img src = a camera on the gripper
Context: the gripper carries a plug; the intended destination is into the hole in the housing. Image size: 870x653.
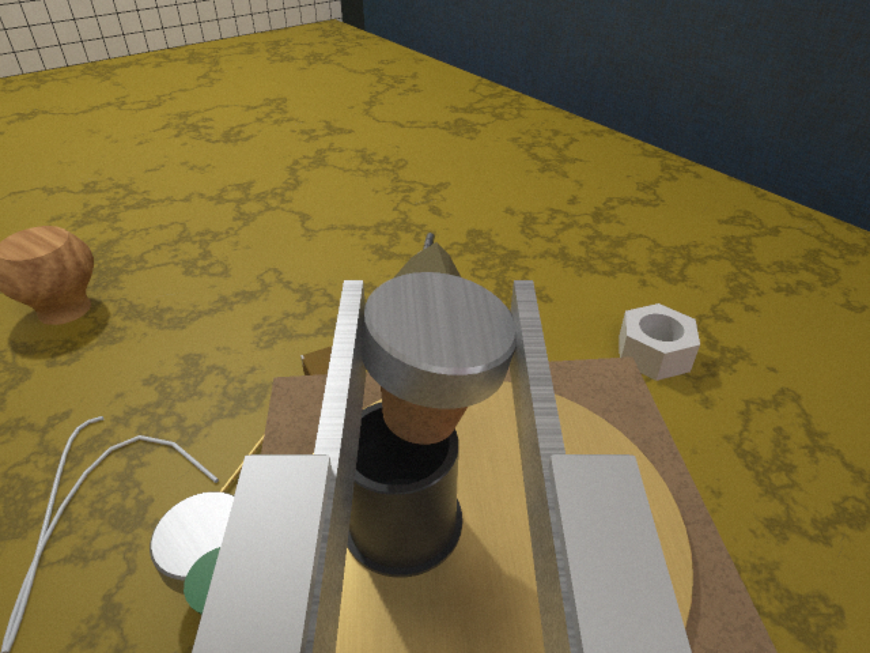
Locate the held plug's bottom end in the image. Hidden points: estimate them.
(420, 414)
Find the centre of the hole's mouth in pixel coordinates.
(398, 442)
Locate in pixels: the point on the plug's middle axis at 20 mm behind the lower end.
(432, 361)
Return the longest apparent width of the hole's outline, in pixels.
103
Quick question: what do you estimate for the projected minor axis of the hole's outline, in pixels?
80
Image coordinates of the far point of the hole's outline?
(397, 404)
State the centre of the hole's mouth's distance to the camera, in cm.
16.7 cm
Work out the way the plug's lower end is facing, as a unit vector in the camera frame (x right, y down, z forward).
[-0.17, 0.75, 0.64]
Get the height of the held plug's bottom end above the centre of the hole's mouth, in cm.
0.3
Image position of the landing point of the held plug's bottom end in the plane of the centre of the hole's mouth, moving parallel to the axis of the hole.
(420, 422)
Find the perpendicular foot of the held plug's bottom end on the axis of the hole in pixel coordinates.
(397, 434)
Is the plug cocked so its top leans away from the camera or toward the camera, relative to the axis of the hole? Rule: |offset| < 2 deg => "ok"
ok
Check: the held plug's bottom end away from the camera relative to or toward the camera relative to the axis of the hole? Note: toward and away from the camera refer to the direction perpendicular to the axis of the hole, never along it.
Away
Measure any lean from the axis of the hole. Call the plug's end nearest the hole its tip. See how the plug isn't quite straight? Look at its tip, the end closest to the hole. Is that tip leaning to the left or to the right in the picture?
Left
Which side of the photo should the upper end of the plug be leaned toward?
The left.
